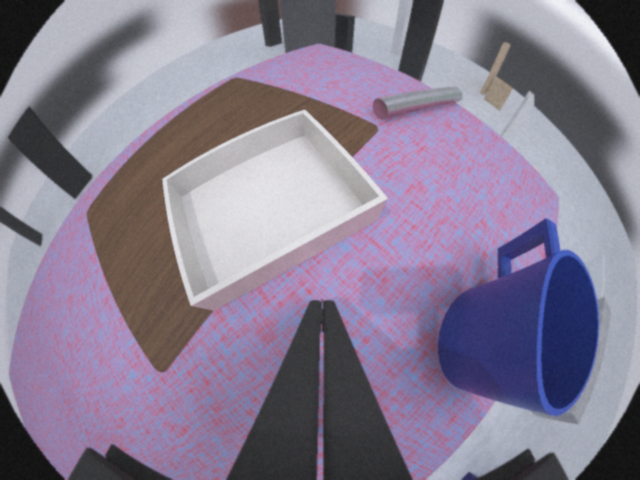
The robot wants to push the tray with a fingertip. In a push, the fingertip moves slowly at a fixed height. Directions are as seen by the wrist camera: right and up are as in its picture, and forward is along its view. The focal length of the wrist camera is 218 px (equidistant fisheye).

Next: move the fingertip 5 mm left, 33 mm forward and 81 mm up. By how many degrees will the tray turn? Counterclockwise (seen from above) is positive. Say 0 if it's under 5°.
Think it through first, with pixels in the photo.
The push goes from (322, 304) to (315, 179).
In the photo, it goes mostly up.
The center of mass is at (261, 198). Projected to the push's height, it's at (256, 188).
The push's line passes right of the center of mass.
Pushing up, right of the center of mass, turns it counterclockwise.
Answer: 25
